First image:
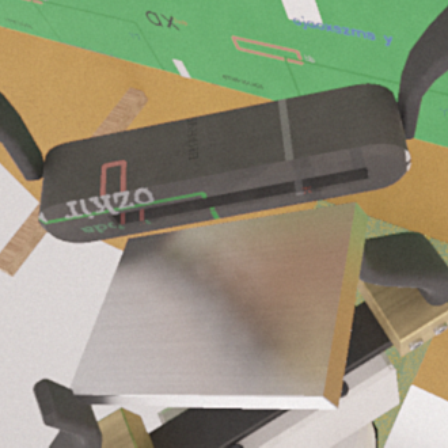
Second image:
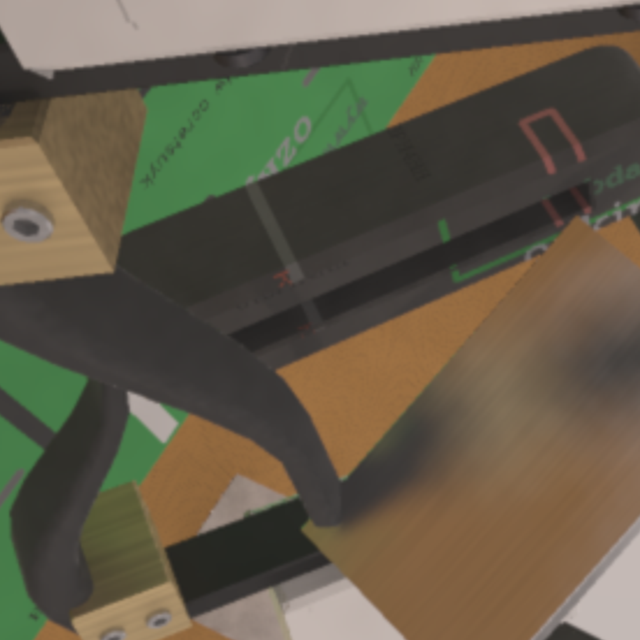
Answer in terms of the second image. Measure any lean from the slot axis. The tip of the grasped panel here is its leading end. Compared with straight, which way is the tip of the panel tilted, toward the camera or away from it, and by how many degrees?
Toward the camera, 8°
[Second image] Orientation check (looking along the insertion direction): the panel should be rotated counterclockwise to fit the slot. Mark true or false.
False
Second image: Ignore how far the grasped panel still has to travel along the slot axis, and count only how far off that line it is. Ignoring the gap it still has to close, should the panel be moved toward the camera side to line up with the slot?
Yes
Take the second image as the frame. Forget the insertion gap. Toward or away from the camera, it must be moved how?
Toward the camera
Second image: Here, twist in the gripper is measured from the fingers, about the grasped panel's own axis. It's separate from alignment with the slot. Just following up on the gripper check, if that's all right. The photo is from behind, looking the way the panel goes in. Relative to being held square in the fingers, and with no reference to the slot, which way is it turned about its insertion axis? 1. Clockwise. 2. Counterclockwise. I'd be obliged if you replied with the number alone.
2
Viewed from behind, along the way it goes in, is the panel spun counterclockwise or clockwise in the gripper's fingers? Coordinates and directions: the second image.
counterclockwise
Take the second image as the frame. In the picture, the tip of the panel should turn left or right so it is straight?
right
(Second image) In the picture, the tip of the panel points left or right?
left
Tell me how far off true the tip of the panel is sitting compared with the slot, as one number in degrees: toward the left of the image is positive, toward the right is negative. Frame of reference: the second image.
16°
